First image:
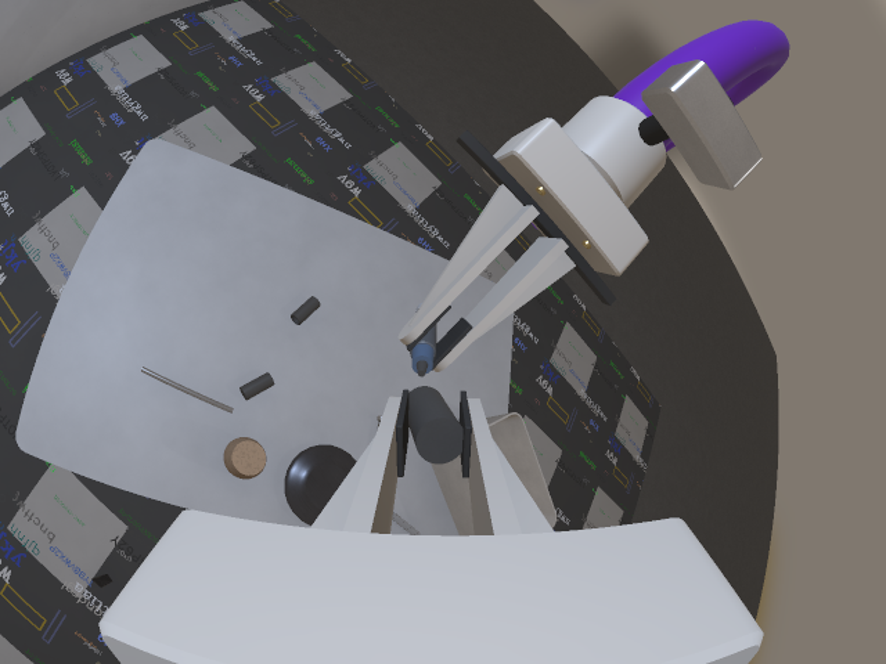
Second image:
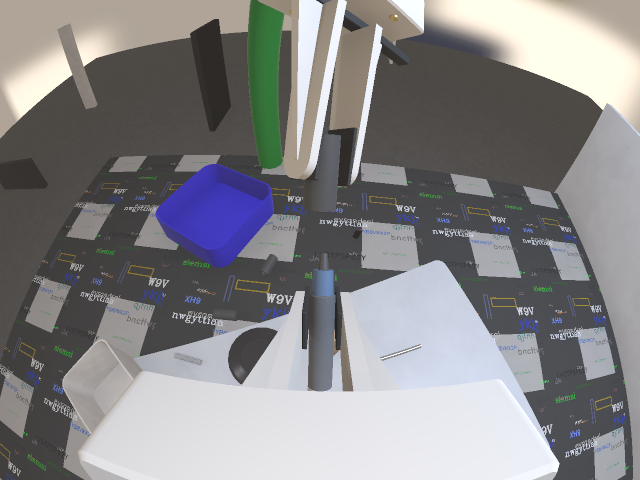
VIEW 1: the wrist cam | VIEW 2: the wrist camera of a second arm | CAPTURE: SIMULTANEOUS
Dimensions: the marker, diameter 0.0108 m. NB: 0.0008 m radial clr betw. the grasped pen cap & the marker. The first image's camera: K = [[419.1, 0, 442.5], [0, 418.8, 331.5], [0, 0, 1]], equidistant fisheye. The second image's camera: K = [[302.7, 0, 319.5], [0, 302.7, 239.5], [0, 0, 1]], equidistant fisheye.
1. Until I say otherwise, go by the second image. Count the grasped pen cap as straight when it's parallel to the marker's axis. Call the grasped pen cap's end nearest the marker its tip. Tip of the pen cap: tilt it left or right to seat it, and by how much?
Right by 2°
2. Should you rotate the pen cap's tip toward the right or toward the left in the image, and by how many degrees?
Toward the right, 2°
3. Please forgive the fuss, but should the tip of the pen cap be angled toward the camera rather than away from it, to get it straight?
Yes
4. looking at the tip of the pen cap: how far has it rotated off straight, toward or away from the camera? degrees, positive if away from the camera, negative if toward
+18°
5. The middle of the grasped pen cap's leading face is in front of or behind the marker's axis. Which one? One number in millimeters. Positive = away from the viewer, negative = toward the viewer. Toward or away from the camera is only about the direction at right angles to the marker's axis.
0.6
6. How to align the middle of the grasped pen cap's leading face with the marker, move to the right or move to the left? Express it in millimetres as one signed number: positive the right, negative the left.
2.8
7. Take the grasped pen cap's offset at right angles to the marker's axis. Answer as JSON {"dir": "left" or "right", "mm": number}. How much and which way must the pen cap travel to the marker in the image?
{"dir": "right", "mm": 2.8}
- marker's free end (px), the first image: x=421, y=373
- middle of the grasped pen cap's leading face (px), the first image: x=423, y=405
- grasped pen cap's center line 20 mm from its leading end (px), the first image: x=432, y=423
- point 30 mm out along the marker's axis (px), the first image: x=418, y=412
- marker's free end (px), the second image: x=323, y=253
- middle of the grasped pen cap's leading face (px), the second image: x=319, y=208
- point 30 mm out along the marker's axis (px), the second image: x=325, y=191
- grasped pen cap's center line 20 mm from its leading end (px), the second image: x=321, y=167
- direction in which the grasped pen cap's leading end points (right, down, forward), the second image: [-0.06, 0.95, 0.31]
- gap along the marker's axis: 21.6 mm
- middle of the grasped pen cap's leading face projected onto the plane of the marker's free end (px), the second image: x=318, y=252
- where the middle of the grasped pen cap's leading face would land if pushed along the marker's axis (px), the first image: x=425, y=378
